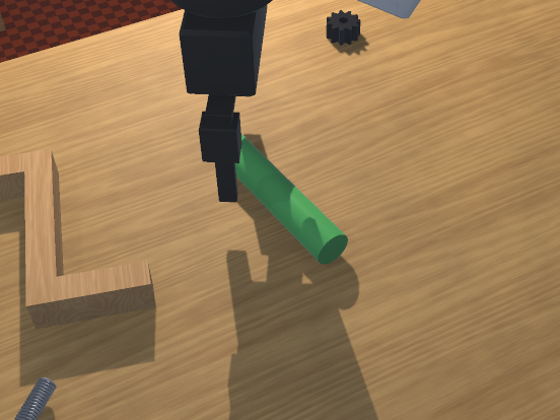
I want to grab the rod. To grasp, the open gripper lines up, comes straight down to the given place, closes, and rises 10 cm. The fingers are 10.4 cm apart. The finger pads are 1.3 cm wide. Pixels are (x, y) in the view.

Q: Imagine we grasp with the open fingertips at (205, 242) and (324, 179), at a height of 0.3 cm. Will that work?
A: Yes.
